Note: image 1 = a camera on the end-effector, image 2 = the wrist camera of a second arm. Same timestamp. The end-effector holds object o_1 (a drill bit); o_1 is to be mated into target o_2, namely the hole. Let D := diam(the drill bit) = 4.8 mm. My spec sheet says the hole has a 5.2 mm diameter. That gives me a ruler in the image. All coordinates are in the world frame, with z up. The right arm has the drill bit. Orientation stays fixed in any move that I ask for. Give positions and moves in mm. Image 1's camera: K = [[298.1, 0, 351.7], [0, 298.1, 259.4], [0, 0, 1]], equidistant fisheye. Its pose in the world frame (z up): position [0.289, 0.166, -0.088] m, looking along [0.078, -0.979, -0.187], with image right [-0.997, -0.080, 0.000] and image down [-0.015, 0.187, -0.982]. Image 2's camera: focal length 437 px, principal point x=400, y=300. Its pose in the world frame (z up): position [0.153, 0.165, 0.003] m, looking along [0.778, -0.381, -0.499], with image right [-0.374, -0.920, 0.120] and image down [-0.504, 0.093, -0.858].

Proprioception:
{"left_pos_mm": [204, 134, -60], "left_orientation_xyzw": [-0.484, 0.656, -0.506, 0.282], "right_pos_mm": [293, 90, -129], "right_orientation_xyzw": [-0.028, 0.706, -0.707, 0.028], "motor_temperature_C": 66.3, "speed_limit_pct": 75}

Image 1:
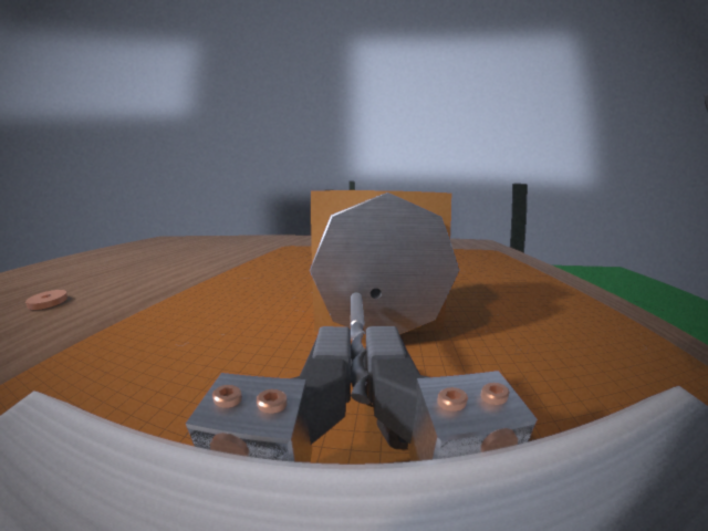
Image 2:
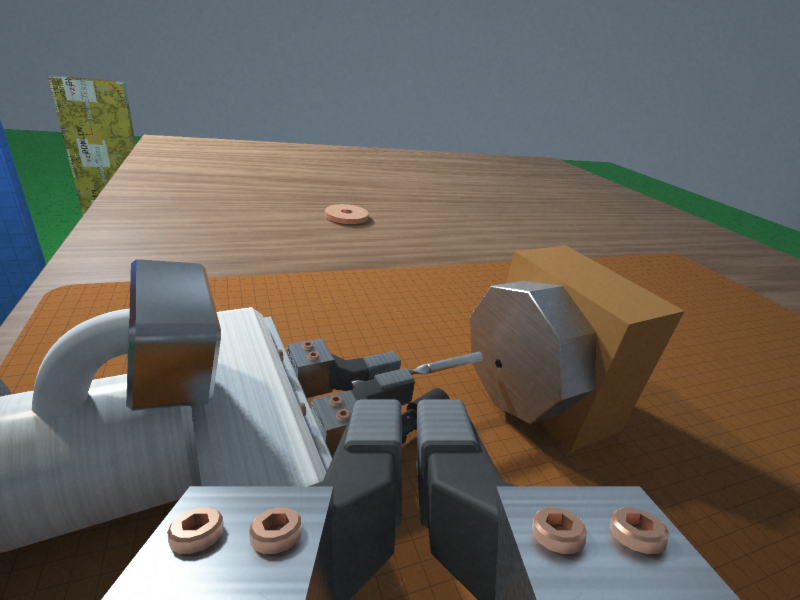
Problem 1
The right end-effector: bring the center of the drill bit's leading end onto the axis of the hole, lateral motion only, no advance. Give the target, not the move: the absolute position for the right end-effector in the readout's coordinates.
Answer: [284, 89, -129]
